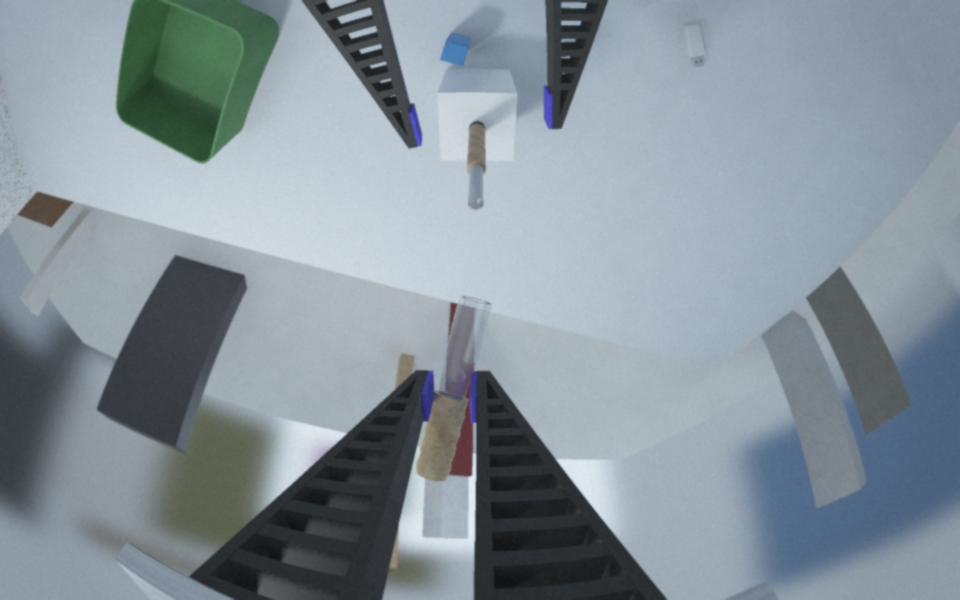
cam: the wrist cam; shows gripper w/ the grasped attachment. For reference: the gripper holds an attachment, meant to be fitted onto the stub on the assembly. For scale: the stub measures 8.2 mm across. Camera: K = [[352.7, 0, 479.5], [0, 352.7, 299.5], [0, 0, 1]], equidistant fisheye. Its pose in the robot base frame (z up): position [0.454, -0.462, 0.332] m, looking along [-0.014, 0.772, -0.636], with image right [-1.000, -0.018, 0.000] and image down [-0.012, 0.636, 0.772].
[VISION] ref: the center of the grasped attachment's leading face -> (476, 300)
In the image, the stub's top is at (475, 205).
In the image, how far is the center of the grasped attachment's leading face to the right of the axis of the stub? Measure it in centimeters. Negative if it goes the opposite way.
0.08
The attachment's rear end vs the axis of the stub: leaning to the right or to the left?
left
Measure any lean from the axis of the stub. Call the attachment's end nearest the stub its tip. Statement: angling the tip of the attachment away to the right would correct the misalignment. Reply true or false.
false
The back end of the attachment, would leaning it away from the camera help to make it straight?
No
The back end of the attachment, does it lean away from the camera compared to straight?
Yes
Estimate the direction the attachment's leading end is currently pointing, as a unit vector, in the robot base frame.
[-0.24, -0.52, -0.82]
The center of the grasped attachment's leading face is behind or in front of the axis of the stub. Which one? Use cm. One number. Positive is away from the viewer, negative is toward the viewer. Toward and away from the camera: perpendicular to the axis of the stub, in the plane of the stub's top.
0.34
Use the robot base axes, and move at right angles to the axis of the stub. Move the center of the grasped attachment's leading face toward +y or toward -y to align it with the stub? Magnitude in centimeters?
0.34 cm -y
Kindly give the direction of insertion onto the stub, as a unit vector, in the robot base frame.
[0.00, 0.00, -1.00]
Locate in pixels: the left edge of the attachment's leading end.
(460, 296)
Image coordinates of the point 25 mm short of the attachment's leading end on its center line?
(460, 361)
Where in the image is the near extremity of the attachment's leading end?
(473, 297)
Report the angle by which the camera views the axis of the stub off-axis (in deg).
35
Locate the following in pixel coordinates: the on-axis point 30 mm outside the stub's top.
(475, 244)
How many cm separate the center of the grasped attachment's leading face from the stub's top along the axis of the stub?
5.93 cm
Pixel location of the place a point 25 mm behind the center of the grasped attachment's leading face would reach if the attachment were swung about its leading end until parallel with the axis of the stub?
(475, 354)
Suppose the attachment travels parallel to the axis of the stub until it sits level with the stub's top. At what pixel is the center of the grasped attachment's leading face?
(477, 211)
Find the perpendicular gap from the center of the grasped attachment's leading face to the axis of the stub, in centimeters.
0.35
